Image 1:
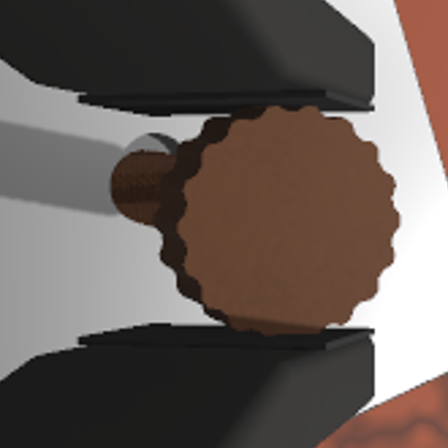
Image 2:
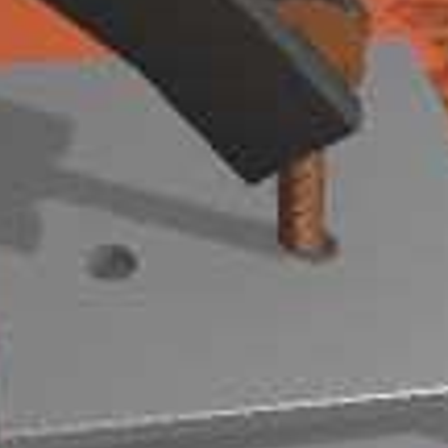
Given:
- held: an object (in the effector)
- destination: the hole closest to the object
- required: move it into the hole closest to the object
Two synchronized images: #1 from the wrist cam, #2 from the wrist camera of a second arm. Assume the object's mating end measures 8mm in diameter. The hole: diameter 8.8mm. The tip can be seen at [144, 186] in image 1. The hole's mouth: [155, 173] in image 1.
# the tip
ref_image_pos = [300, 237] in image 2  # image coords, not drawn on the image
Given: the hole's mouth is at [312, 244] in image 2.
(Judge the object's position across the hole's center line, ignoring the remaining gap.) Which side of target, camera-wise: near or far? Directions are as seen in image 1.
Near.
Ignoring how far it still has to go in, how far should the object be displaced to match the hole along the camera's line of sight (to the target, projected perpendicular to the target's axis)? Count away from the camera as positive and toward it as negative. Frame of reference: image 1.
+2.3 mm
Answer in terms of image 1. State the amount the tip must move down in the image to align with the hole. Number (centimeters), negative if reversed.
-0.13
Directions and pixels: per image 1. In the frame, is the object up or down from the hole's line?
It's down from the line in the frame.
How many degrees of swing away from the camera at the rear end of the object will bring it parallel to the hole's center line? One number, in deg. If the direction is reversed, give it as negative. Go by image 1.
6
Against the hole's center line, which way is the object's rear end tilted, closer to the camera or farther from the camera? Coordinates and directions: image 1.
closer
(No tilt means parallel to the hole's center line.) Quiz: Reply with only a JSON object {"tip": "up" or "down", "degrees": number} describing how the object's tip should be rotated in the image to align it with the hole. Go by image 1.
{"tip": "down", "degrees": 4}
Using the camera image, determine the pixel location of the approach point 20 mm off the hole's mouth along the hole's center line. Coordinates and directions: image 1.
[234, 171]
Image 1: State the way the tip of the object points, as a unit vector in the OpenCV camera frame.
[-0.32, -0.09, 0.94]
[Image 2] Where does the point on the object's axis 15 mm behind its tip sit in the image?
[300, 173]
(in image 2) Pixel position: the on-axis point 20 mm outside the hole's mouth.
[328, 154]
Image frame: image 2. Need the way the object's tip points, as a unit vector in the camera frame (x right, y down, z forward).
[0.06, 0.73, 0.68]
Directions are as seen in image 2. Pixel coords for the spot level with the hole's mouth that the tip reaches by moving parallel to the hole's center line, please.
[298, 247]
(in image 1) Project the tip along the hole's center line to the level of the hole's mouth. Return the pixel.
[135, 186]
